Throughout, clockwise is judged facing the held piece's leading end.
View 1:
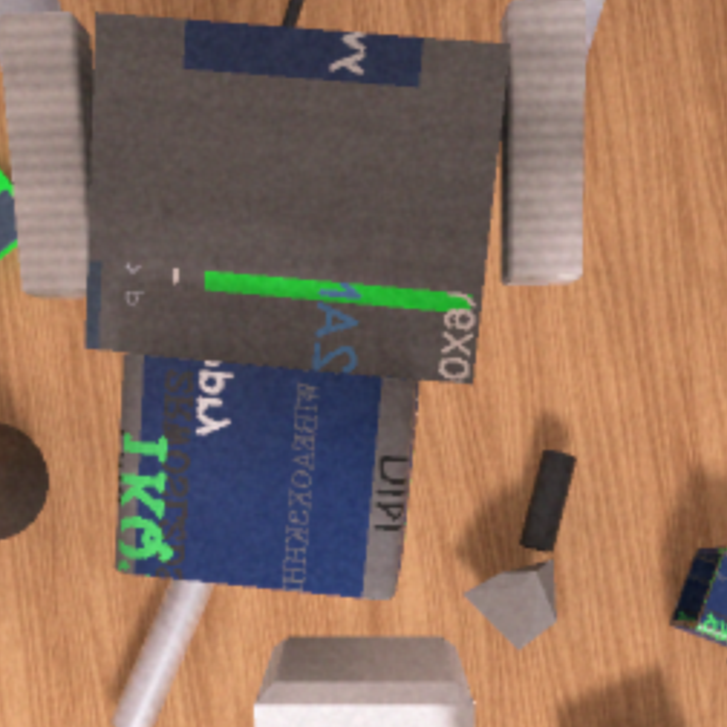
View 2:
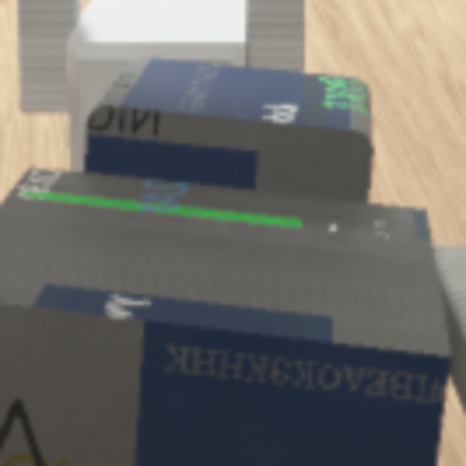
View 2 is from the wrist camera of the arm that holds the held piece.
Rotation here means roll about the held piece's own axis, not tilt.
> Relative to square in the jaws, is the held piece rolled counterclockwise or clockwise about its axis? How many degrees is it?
Counterclockwise, 4 degrees
